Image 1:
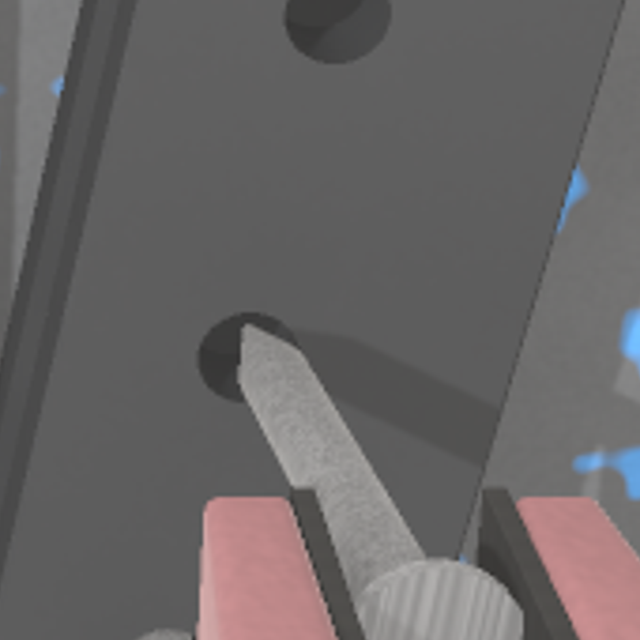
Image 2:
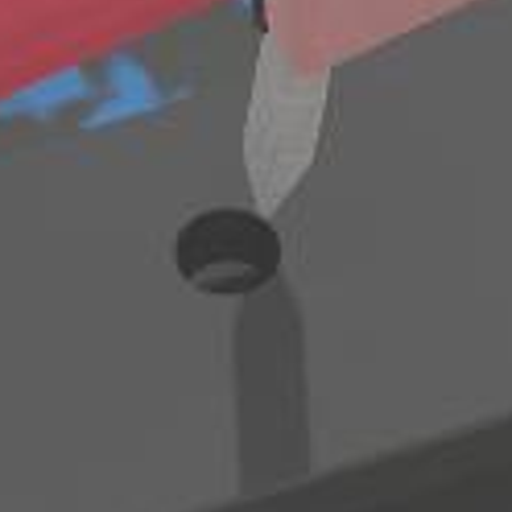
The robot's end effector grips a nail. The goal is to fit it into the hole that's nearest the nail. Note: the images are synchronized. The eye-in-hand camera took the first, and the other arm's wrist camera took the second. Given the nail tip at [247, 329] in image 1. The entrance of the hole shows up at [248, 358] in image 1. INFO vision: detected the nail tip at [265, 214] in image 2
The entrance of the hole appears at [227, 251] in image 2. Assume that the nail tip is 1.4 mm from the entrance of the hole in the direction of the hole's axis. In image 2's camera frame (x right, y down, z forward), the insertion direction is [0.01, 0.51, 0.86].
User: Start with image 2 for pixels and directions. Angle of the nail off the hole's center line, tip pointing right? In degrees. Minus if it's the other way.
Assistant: -7.8
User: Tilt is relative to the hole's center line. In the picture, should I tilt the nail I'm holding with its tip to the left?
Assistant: No
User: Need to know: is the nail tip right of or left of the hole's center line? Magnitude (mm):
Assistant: Right, 2 mm
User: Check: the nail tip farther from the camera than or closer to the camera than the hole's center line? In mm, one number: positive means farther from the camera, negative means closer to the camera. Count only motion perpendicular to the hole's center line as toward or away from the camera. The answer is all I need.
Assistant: 2
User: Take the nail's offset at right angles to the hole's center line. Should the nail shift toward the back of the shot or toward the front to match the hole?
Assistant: Toward the front
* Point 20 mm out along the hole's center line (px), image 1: [310, 551]
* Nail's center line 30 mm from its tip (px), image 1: [389, 579]
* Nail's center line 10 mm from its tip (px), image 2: [284, 117]
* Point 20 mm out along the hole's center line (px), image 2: [219, 55]
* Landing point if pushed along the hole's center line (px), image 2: [265, 227]
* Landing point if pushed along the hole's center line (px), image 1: [244, 317]
